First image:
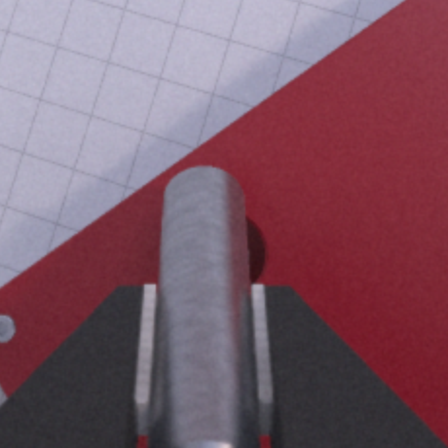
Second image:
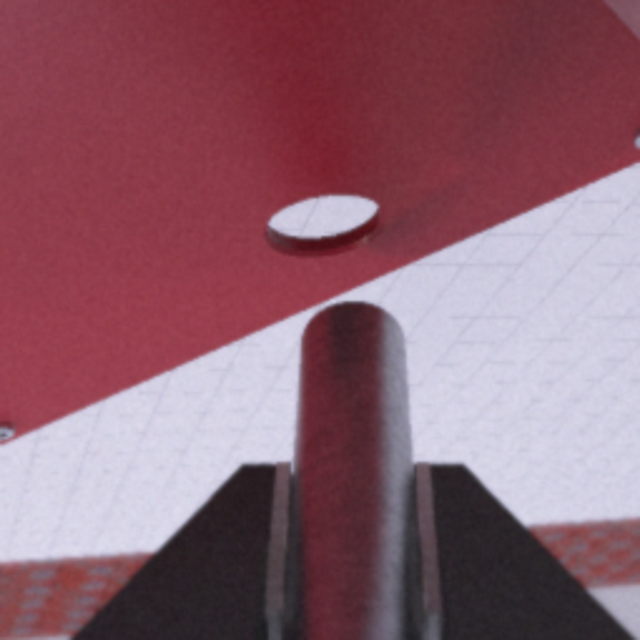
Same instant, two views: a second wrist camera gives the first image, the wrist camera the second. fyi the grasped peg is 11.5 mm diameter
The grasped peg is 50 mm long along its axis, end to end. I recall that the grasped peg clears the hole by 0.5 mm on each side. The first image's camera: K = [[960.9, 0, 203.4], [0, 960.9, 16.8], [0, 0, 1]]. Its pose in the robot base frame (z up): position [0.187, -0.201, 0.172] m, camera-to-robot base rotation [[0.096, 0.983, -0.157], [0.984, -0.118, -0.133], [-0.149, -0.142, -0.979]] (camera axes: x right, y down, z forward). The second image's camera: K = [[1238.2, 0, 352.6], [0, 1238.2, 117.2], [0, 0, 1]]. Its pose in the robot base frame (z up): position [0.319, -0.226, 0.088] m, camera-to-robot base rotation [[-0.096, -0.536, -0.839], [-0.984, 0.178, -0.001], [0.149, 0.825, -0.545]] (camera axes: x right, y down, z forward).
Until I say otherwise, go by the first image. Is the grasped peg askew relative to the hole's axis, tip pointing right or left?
left

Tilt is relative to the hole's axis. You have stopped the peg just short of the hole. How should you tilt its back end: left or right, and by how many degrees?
Left, 7°

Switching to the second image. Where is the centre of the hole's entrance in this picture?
(325, 227)

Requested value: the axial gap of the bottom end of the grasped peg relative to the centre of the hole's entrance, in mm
9.1 mm

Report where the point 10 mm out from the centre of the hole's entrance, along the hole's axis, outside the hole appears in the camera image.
(338, 311)

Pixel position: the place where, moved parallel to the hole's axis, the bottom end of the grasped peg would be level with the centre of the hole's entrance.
(341, 264)

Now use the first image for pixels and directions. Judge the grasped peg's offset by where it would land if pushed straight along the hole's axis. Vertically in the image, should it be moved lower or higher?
Lower

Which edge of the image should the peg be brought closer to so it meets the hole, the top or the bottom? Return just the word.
bottom

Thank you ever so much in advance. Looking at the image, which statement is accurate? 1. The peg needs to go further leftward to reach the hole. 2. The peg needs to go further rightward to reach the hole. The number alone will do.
2

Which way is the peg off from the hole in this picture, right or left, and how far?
Left, 1.7 mm

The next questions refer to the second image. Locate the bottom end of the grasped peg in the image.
(353, 337)

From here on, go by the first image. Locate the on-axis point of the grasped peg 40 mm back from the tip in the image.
(203, 412)

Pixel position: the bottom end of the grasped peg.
(203, 194)

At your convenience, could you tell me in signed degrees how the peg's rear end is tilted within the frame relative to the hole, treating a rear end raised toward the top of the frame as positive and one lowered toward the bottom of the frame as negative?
-32°

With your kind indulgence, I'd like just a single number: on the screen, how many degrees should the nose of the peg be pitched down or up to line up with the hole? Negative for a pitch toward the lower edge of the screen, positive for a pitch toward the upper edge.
-32°

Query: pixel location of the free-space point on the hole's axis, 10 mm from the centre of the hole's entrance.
(214, 261)

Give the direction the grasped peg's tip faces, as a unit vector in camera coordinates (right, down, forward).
[0.00, -0.41, 0.91]

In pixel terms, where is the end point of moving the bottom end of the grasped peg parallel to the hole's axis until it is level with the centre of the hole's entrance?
(212, 192)

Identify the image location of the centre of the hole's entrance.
(223, 254)
